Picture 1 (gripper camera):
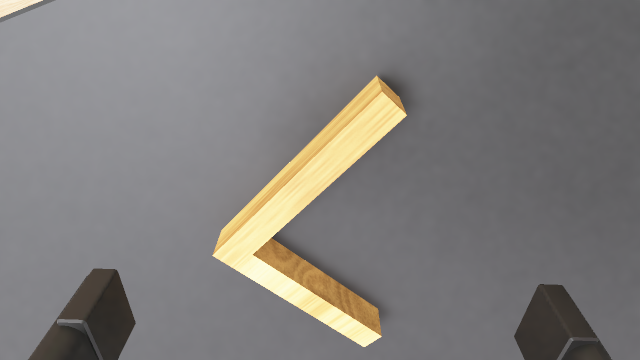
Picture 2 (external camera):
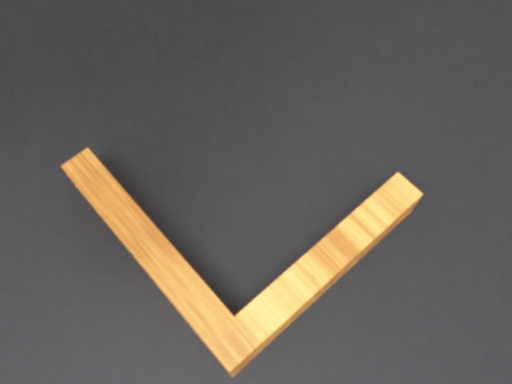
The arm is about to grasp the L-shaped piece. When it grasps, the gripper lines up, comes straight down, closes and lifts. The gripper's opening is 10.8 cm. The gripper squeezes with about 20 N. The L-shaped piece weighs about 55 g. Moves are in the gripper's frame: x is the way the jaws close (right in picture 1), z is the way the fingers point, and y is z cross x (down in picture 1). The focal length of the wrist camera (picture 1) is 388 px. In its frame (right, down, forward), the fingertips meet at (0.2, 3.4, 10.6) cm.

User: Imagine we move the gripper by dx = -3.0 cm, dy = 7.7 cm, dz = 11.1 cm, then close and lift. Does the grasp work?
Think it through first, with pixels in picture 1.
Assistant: Open fingertips: (186, 239) and (360, 245)
Their height above the table: 0.7 cm
Way in: clear.
The fingers overlap it by 1.6 cm from their tips.
Width at the pads: 4.0 cm
Once gripped, the pads press on it about 20° from head-on.
Weight: about 55 g
Center of mass: (306, 236), 3.8 cm horizontally from the middle of where it's gripped
The pads can hold that.
Answer: Yes.

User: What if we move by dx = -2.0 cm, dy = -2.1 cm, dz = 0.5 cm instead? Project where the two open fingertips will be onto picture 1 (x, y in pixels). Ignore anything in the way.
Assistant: (35, 223) and (462, 238)

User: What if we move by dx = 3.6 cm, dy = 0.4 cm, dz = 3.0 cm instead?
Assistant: (275, 240) and (590, 251)

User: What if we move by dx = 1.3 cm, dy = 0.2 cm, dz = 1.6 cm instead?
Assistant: (194, 262) and (543, 274)
